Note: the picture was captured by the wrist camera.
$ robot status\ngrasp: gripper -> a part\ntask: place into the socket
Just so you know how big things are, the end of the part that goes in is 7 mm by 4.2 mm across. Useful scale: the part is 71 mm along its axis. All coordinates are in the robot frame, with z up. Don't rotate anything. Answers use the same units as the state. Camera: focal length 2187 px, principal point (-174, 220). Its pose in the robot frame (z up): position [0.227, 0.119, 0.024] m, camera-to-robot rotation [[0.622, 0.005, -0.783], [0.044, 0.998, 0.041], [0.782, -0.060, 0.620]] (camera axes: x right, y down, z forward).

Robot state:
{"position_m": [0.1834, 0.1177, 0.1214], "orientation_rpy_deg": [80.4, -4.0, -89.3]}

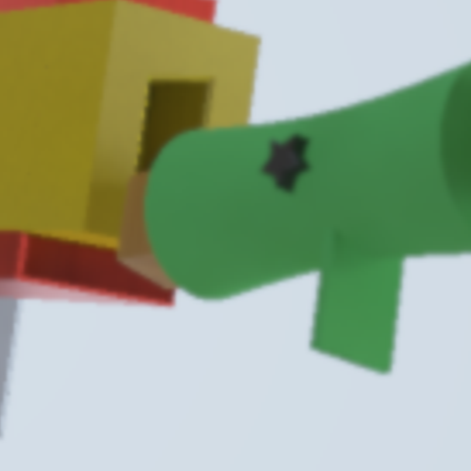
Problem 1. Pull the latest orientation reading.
[80.4, -4.0, -89.3]
